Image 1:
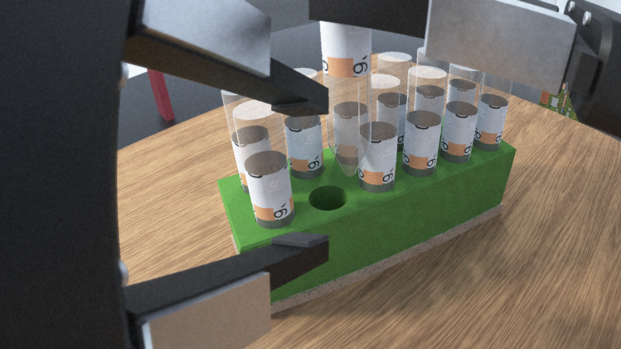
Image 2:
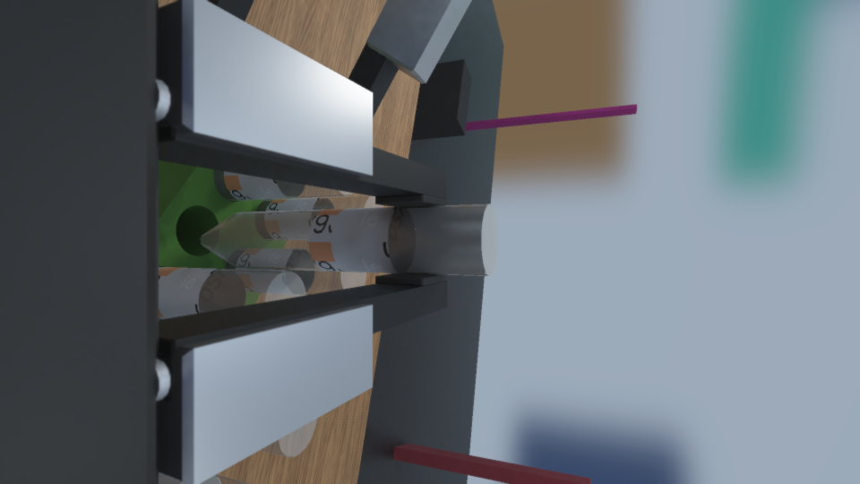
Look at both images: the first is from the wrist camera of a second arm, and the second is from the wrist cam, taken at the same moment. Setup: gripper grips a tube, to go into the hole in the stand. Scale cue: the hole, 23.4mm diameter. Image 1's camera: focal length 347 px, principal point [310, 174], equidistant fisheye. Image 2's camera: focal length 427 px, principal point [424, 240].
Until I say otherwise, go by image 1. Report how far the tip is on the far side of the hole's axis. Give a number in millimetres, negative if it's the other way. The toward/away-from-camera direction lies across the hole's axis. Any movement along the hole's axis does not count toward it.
-2.0

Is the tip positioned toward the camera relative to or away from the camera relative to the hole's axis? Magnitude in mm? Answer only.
Toward, 2.0 mm
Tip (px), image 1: [349, 173]
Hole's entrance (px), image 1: [328, 197]
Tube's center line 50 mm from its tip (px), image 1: [348, 89]
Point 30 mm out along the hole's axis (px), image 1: [325, 155]
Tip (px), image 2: [206, 240]
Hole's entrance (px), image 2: [198, 230]
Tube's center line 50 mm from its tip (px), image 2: [304, 240]
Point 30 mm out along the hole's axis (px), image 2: [249, 230]
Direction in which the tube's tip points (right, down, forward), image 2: [-0.93, 0.00, 0.37]
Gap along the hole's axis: 18.5 mm
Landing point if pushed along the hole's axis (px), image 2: [174, 240]
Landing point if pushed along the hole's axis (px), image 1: [350, 199]

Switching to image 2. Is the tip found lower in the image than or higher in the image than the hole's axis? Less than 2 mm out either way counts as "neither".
Lower

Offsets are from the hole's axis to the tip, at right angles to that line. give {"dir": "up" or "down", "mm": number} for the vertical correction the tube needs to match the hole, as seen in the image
{"dir": "up", "mm": 4.2}
